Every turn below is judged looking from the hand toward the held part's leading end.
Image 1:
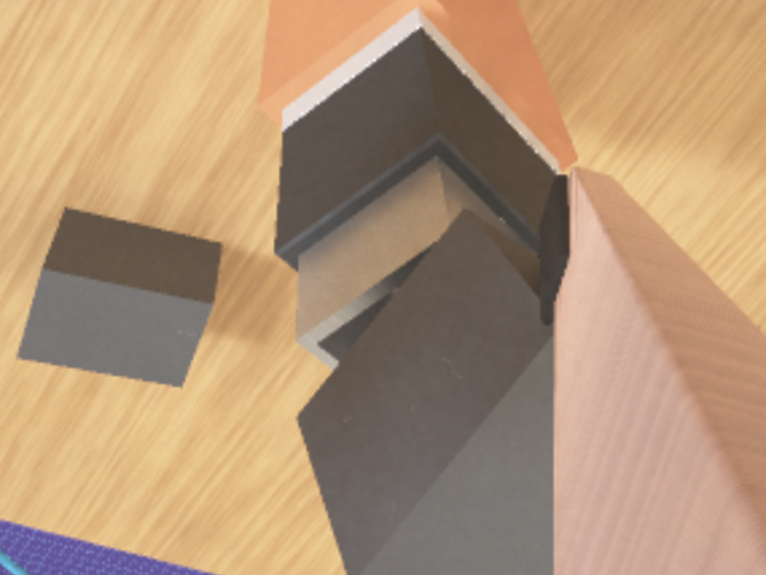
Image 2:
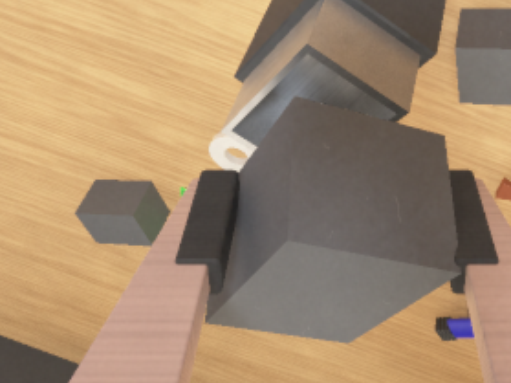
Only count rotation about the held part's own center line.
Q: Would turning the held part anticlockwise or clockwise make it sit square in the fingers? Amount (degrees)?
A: Anticlockwise, 25°
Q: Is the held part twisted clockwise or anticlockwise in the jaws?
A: Clockwise
